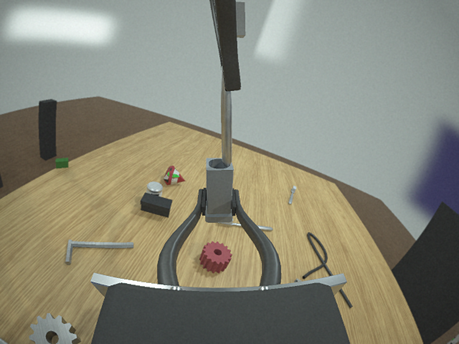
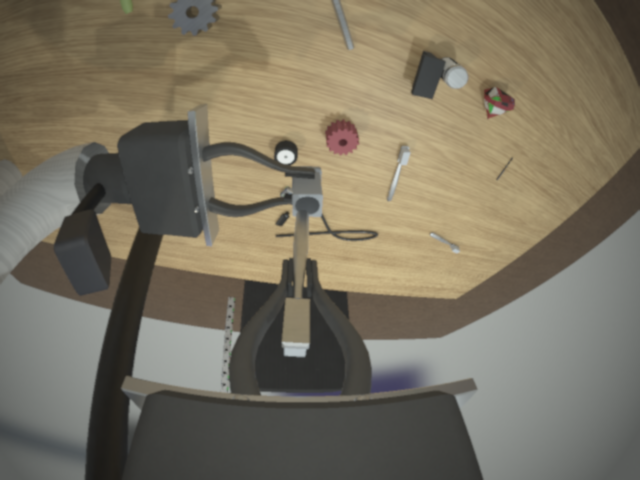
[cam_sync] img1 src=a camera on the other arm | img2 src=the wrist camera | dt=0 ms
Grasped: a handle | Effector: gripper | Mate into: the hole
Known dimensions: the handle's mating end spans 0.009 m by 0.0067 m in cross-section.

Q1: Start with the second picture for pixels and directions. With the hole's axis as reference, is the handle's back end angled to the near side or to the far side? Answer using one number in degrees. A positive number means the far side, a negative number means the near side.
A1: -3
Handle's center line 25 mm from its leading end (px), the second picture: (301, 233)
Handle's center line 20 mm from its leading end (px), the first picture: (226, 136)
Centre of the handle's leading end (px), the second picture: (302, 212)
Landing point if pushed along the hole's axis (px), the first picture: (227, 165)
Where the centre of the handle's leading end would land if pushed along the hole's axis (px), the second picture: (302, 212)
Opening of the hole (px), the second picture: (307, 205)
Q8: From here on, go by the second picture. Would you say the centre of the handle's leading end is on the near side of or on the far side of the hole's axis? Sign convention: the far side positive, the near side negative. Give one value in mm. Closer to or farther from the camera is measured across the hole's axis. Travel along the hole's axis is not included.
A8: 5.0
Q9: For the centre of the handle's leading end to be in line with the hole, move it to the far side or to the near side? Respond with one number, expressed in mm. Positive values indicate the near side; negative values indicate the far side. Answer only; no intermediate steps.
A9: 5.0
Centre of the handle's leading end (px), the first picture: (227, 165)
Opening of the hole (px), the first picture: (219, 163)
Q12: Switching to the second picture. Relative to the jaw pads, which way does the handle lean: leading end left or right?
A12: Right
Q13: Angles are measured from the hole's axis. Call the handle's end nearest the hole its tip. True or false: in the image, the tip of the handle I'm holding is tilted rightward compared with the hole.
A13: True
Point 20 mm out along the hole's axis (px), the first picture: (219, 135)
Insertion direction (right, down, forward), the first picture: [-0.03, 0.90, 0.44]
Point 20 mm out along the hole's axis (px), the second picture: (308, 222)
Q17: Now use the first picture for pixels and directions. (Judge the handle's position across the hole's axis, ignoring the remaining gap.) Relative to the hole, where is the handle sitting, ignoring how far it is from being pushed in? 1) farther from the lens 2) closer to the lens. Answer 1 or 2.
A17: 2
